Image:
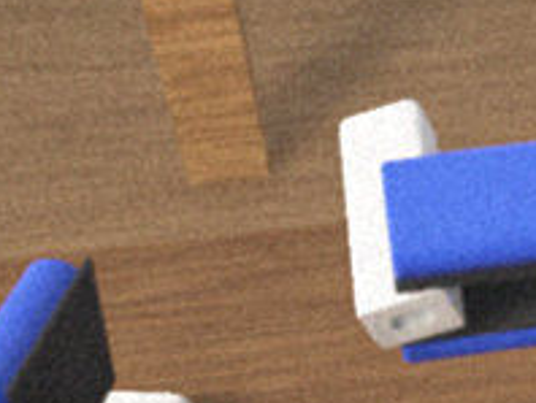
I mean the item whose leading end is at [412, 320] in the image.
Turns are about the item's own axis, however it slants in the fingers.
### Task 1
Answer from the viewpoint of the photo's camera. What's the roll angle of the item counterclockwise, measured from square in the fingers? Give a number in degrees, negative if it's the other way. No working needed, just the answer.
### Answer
+16

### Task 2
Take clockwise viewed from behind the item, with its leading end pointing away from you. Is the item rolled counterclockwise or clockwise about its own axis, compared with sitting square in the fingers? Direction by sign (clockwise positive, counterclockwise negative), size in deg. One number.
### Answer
+16
